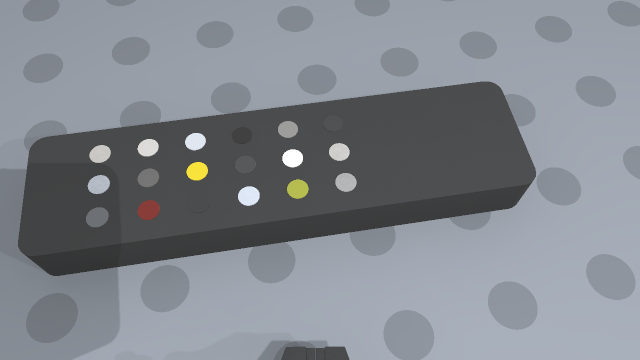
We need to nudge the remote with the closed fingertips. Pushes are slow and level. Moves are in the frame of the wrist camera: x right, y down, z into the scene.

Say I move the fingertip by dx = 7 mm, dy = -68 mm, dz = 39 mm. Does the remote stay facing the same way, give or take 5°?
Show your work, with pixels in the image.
The push goes from (315, 359) to (335, 135).
In the image, it goes mostly up.
The center of mass is at (282, 173).
The push's line passes right of the center of mass.
Pushing up, right of the center of mass, turns it counterclockwise.
Answer: No
